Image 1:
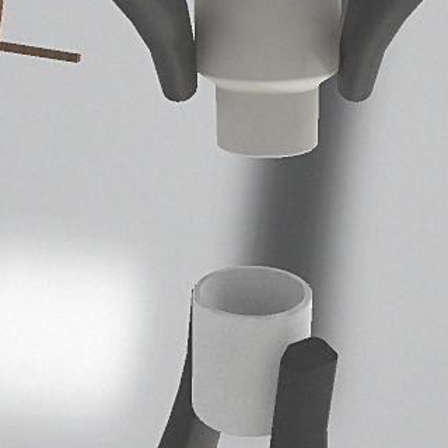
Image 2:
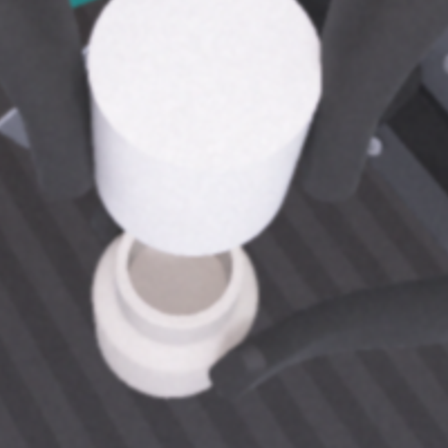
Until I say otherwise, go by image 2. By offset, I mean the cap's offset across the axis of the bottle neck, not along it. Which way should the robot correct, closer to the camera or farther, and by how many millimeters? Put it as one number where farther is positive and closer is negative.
-3.6 mm
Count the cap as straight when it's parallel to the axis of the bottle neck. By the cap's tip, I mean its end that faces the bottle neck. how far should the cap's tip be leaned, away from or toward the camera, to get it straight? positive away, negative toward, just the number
+2°
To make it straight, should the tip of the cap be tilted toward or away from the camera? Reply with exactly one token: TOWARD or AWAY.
AWAY
